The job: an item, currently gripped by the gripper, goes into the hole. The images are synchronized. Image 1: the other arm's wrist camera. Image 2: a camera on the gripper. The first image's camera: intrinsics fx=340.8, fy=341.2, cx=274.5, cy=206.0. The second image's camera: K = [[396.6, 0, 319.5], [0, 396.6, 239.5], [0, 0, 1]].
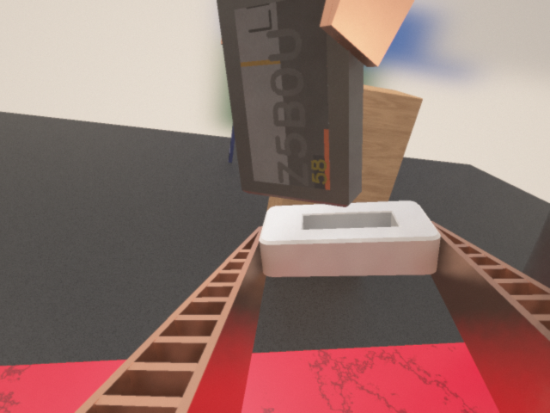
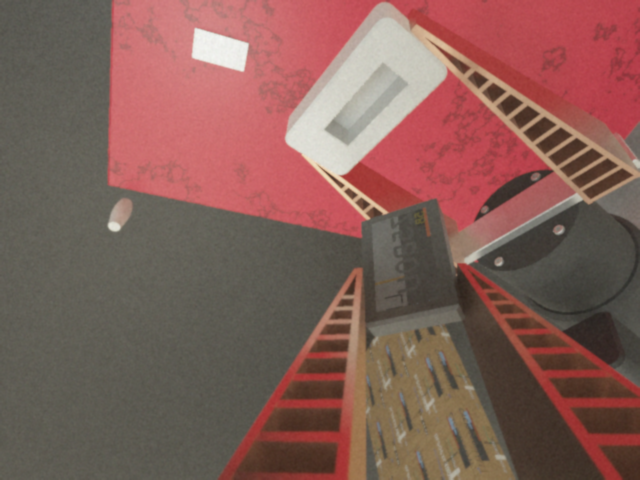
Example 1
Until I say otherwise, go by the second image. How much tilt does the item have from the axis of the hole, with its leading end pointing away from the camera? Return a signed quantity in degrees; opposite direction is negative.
0
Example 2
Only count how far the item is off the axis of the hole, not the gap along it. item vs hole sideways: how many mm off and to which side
12 mm, right
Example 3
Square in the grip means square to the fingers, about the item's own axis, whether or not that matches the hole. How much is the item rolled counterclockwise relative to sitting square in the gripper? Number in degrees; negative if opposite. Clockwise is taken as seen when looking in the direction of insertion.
19
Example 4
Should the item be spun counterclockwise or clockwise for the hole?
Counterclockwise
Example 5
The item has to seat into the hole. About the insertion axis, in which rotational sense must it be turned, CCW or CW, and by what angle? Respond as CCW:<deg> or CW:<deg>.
CCW:26
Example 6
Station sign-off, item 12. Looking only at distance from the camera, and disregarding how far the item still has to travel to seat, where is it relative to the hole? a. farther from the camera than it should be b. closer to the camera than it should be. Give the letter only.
a
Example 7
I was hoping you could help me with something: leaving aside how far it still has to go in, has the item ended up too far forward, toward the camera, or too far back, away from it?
back
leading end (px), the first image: (299, 195)
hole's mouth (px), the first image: (348, 219)
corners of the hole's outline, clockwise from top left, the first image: (302, 214), (391, 211), (399, 226), (302, 229)
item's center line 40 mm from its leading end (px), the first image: (289, 46)
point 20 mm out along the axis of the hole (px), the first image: (348, 174)
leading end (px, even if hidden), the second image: (400, 215)
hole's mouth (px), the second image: (364, 108)
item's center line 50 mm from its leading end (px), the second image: (412, 313)
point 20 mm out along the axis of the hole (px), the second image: (365, 136)
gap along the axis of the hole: 27 mm
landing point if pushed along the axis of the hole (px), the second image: (396, 176)
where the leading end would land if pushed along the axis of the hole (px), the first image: (303, 270)
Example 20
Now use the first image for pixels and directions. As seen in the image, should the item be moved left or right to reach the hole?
Right
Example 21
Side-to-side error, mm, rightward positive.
-17 mm
